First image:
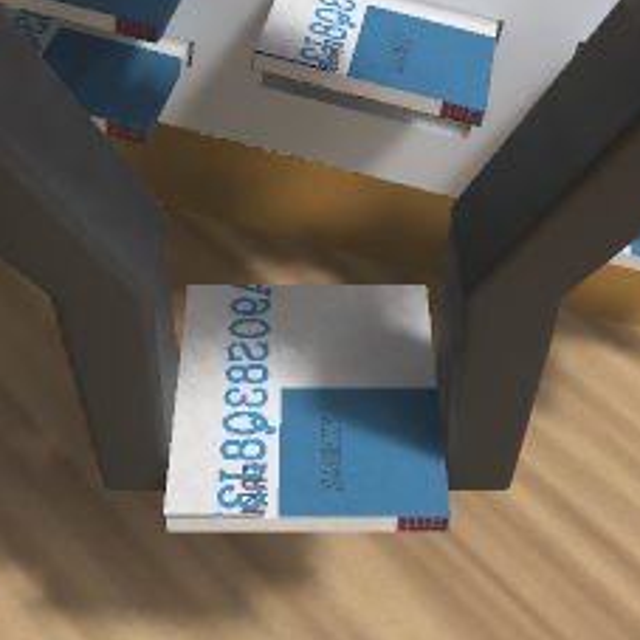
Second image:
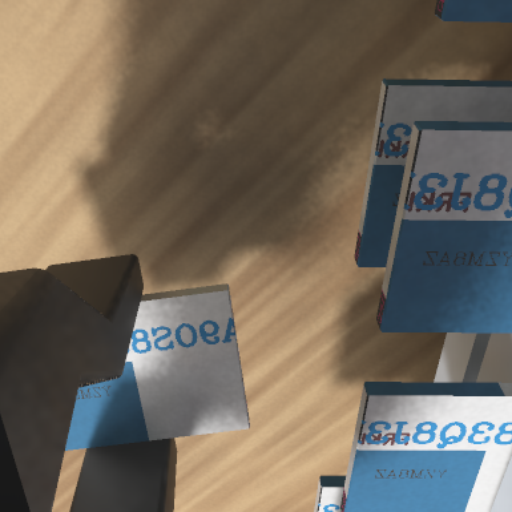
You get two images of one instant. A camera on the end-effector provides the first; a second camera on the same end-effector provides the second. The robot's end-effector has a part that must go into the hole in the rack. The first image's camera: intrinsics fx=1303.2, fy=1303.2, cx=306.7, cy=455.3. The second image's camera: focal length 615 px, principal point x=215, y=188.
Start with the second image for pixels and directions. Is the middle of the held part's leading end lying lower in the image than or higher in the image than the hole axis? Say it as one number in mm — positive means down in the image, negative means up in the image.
-4

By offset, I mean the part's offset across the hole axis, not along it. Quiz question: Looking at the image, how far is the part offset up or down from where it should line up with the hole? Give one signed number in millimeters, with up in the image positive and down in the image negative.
+4 mm

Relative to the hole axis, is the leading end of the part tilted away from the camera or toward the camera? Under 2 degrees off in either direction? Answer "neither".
Toward

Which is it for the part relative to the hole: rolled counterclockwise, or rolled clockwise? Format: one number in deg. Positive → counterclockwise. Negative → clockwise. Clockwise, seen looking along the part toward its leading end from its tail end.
+11

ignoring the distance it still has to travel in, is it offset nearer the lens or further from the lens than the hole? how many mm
further from the lens, 2 mm

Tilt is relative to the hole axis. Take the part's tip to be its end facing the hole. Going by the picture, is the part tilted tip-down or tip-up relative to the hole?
tip-up

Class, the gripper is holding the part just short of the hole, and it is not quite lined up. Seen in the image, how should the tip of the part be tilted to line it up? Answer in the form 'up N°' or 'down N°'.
down 7°
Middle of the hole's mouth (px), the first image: x=367, y=100
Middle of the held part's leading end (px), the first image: x=307, y=292
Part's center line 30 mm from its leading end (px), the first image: x=307, y=507
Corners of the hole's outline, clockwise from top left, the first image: x=265, y=60, x=474, y=115, x=467, y=139, x=260, y=86
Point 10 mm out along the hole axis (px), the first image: x=355, y=143
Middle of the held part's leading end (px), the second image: x=239, y=358
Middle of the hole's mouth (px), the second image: x=467, y=385
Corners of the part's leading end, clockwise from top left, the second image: x=228, y=283, x=249, y=419, x=250, y=428, x=228, y=290
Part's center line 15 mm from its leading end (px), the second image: x=140, y=370
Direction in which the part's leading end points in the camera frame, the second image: [0.99, -0.14, -0.05]
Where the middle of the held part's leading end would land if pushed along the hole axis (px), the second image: x=459, y=359
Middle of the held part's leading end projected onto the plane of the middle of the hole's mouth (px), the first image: x=351, y=129
